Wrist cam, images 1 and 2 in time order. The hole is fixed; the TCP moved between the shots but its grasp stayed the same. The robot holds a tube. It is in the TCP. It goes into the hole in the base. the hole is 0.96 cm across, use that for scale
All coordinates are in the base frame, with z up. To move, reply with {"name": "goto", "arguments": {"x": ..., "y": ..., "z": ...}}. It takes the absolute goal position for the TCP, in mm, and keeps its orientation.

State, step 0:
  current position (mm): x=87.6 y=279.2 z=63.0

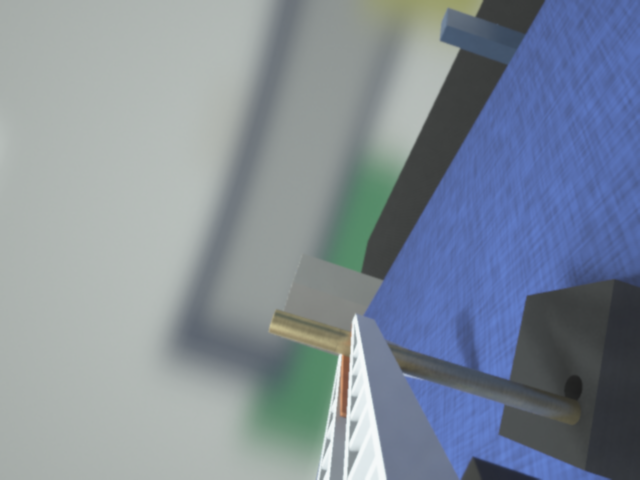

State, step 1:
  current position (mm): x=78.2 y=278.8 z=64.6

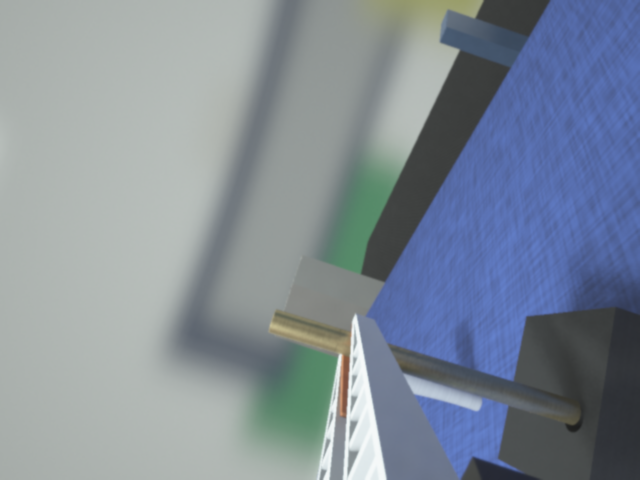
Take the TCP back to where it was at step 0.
{"name": "goto", "arguments": {"x": 87.6, "y": 279.2, "z": 63.0}}
